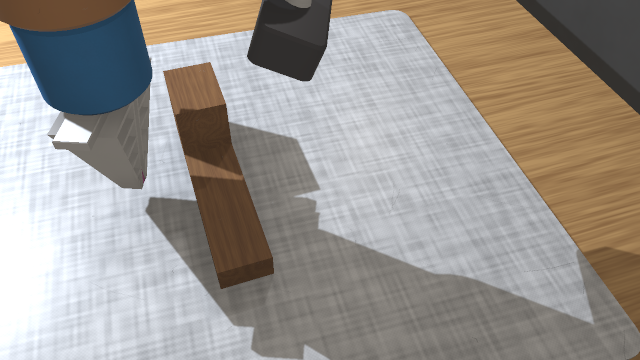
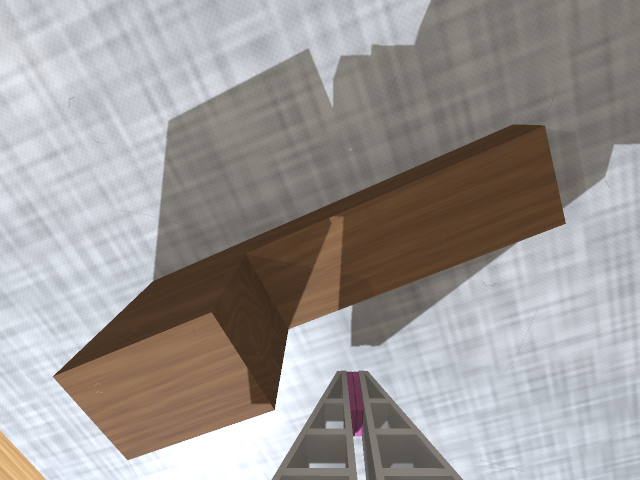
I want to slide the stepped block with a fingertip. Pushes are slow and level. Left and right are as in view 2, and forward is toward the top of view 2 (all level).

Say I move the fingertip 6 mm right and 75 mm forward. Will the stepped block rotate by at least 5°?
Yes
